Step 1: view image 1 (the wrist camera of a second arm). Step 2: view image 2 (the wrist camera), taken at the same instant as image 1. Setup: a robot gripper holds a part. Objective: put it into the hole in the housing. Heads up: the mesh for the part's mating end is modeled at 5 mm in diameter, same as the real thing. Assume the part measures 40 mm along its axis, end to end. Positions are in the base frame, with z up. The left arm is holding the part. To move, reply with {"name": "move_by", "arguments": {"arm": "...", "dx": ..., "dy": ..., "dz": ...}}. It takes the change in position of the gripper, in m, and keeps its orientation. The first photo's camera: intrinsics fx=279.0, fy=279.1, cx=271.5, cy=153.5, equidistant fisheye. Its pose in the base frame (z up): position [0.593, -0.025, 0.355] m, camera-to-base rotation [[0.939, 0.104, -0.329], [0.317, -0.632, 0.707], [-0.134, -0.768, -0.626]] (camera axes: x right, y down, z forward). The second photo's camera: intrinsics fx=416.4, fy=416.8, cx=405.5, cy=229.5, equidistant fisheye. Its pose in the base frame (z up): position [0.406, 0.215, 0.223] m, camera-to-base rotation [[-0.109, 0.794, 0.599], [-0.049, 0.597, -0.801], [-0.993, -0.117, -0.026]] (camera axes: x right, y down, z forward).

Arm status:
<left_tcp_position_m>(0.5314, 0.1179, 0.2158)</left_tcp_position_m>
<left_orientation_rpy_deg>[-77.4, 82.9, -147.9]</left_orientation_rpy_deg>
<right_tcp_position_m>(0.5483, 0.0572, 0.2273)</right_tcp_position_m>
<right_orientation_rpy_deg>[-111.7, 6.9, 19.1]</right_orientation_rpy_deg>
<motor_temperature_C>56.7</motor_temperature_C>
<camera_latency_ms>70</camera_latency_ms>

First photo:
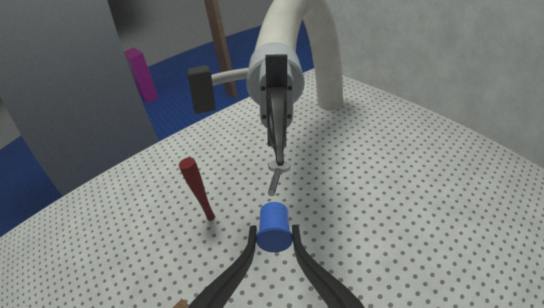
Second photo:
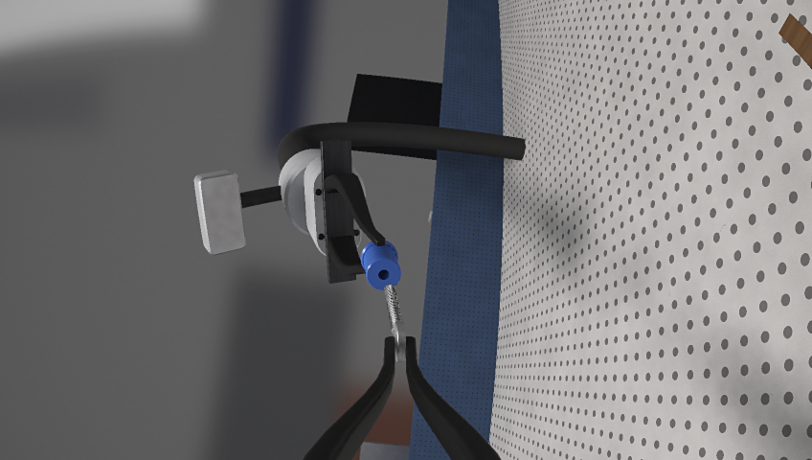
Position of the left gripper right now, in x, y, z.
(0.5314, 0.1179, 0.2158)
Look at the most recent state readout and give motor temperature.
56.7 C
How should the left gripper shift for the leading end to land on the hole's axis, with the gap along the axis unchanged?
{"name": "move_by", "arguments": {"arm": "left", "dx": 0.0016, "dy": 0.0006, "dz": 0.0003}}
